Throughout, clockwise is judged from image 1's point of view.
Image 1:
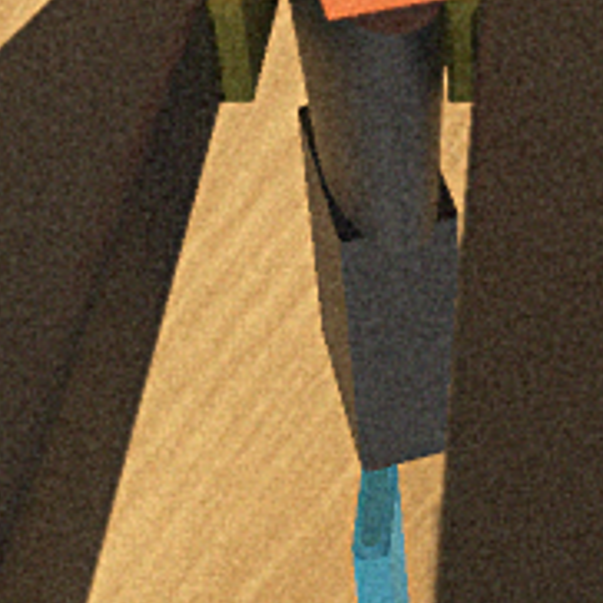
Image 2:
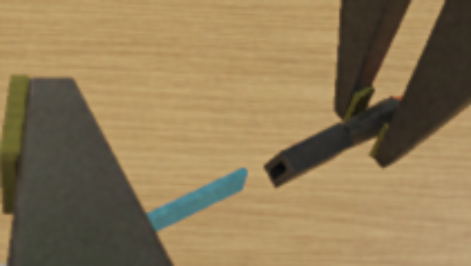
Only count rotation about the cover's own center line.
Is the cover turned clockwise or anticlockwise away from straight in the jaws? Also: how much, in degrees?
Anticlockwise, 18°
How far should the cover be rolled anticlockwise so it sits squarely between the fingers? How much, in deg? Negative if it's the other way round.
-18
